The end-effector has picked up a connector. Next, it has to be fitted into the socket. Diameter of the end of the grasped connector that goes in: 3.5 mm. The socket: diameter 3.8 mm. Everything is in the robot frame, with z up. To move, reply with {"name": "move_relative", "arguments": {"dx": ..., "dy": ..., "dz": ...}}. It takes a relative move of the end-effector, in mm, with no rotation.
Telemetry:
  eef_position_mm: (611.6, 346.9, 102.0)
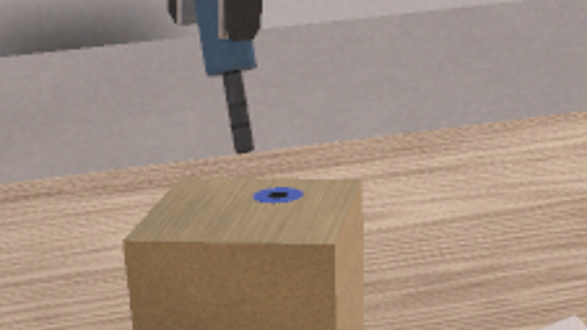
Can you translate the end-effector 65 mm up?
{"name": "move_relative", "arguments": {"dx": 0.0, "dy": 0.0, "dz": 65.0}}
